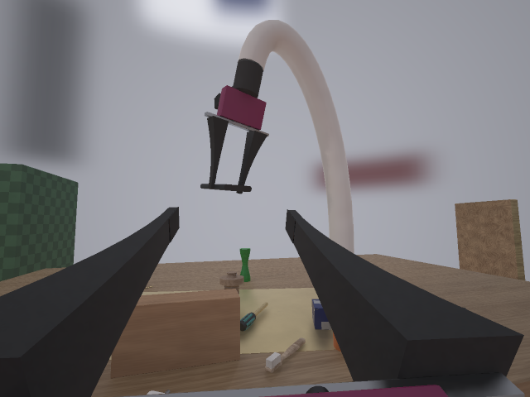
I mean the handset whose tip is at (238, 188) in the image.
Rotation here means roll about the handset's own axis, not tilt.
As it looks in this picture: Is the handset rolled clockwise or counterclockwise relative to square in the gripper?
Counterclockwise
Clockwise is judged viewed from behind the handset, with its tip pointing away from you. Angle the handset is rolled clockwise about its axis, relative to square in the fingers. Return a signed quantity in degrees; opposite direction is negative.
6
